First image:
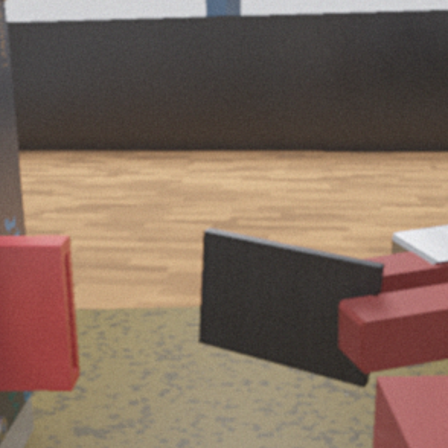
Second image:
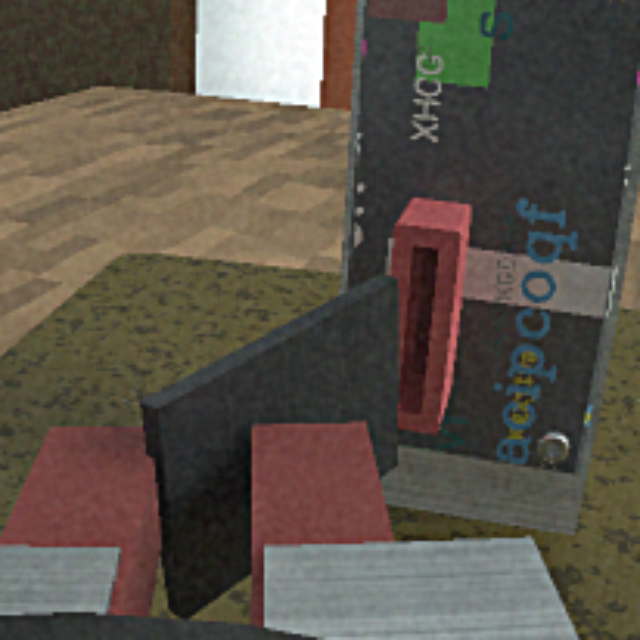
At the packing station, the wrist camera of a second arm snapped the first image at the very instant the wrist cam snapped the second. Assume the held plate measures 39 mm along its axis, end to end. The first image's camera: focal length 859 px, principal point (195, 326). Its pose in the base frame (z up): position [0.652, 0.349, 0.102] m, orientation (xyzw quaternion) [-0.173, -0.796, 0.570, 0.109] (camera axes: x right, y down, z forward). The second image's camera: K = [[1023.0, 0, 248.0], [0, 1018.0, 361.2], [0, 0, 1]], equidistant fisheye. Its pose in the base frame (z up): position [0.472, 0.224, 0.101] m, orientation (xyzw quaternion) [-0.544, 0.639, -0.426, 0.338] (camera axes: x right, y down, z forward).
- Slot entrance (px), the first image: (70, 313)
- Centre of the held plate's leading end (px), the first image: (203, 286)
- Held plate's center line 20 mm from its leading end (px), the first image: (287, 306)
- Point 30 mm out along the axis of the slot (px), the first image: (206, 313)
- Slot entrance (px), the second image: (417, 332)
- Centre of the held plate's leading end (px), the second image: (391, 372)
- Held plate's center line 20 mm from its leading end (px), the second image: (285, 441)
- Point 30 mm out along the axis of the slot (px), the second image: (382, 418)
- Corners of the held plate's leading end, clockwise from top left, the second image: (381, 273), (399, 277), (398, 464), (382, 458)
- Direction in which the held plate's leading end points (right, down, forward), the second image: [0.67, -0.37, 0.64]
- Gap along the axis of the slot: 29.4 mm
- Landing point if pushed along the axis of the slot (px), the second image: (424, 295)
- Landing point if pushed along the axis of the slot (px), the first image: (69, 286)
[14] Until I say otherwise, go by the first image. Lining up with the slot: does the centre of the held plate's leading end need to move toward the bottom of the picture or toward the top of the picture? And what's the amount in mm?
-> Down, 5.9 mm
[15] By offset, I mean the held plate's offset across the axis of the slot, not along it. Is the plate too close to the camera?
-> Yes.
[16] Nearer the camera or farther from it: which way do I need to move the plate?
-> Farther from it.
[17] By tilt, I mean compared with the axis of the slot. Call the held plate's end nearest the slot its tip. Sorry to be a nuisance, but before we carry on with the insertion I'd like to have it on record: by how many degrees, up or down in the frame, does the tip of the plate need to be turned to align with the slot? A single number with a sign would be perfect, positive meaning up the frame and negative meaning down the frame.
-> -13°
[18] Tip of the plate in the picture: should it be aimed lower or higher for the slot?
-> lower
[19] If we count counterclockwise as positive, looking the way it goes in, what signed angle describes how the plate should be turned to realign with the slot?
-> -4°
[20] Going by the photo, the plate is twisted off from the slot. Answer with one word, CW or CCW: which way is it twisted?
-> CCW
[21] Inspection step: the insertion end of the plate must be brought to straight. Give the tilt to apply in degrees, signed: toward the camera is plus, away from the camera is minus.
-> 23°
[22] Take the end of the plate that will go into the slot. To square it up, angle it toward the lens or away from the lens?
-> Toward the lens
